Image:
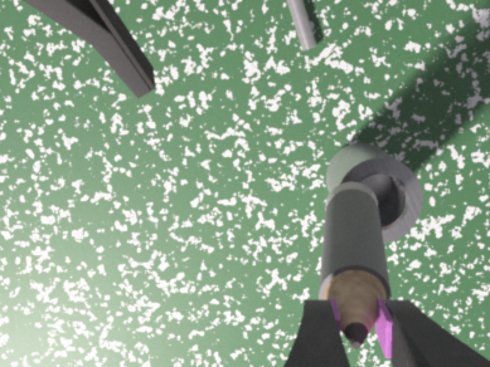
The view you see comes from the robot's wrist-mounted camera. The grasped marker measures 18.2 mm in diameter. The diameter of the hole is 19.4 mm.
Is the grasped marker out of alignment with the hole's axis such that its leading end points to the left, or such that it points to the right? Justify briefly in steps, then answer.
Leading end at (351, 206)
50 mm back along its center line: (353, 262)
If it were straight, that would be at (367, 236)
The difference has a component of 13.3 px to the left
At about 3.58 px/mm, that's 13.3 / 3.58 = 3.7 mm
Its back end leans asin(3.7 / 50) = 4° that way, so its leading end points to the right
Final answer: Right
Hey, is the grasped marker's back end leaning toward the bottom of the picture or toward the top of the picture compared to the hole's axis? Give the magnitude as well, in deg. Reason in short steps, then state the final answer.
Leading end at (351, 206)
50 mm back along its center line: (353, 262)
If it were straight, that would be at (367, 236)
The difference has a component of 26.2 px toward the bottom of the picture
At about 3.47 px/mm, that's 26.2 / 3.47 = 7.6 mm
Its back end leans asin(7.6 / 50) = 9° that way, so its leading end points toward the top of the picture
Final answer: 9° down
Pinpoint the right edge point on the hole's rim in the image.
(406, 201)
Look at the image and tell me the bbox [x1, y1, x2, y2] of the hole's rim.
[352, 174, 406, 227]
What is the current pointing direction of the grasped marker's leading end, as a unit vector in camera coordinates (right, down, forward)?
[0.07, -0.41, 0.91]
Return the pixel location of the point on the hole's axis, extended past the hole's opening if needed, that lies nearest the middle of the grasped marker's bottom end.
(382, 205)
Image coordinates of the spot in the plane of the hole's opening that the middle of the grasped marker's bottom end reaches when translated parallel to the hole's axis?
(349, 202)
